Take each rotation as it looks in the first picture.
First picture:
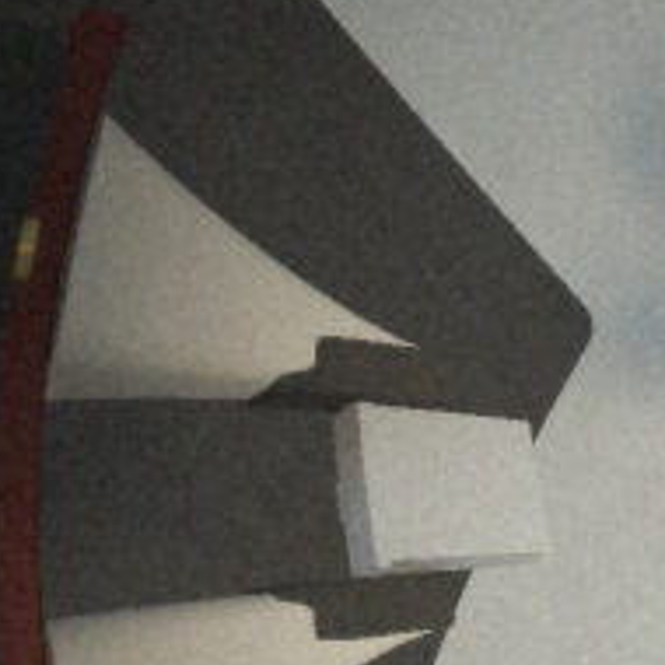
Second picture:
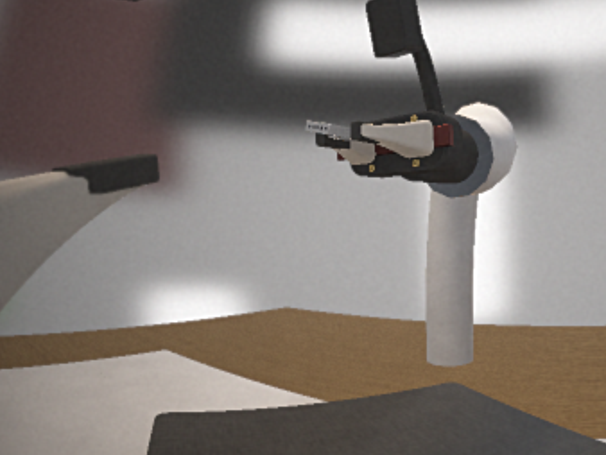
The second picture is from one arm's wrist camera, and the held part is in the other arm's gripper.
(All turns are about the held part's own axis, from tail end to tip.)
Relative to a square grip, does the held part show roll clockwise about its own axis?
no
